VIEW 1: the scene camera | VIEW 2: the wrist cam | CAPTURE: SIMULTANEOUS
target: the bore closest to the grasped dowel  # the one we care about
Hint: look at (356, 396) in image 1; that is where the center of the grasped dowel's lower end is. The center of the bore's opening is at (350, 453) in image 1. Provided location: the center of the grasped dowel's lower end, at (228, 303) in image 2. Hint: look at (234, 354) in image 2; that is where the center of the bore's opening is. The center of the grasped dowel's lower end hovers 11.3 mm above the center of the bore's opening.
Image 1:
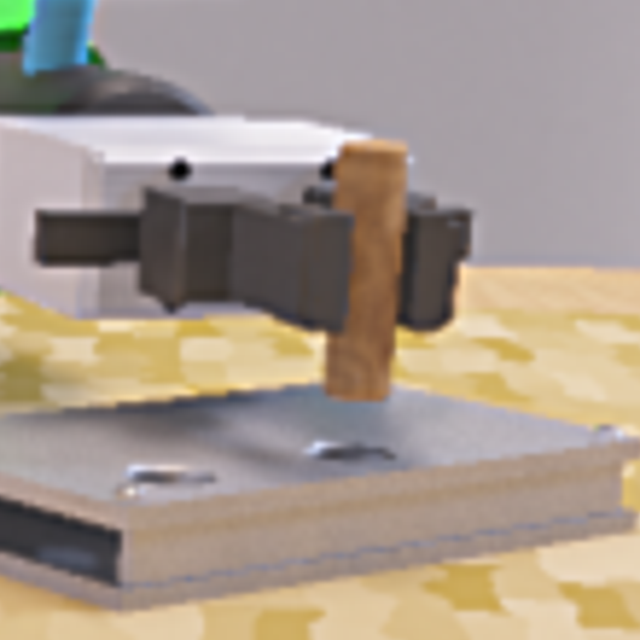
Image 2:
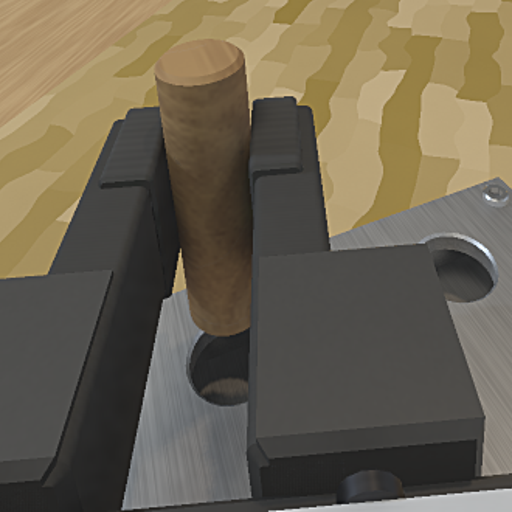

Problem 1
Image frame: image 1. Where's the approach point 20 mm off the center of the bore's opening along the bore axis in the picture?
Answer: (357, 350)
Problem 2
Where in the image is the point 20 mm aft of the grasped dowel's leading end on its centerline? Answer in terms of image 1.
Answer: (363, 292)
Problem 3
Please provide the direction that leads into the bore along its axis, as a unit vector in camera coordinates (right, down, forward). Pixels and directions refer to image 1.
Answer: [-0.04, 0.97, 0.22]
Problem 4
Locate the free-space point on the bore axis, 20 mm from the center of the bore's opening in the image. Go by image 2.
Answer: (223, 268)
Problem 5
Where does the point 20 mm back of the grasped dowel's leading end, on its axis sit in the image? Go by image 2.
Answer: (217, 211)
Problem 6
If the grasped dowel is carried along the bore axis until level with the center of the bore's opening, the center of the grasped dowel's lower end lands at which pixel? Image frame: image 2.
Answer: (234, 350)
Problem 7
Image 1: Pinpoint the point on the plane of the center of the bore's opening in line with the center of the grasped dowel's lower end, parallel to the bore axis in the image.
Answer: (352, 454)
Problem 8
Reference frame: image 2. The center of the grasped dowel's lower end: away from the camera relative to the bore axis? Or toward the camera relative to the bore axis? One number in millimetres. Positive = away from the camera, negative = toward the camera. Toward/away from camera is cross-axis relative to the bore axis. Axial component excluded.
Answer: 1
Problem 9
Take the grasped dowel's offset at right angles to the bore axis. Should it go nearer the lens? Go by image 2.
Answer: Yes
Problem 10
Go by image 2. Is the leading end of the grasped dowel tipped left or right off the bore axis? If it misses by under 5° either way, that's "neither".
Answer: neither
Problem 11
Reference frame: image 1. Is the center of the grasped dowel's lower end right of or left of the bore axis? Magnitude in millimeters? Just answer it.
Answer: 0 mm
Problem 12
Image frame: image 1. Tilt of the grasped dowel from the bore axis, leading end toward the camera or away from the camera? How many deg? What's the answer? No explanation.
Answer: 0°
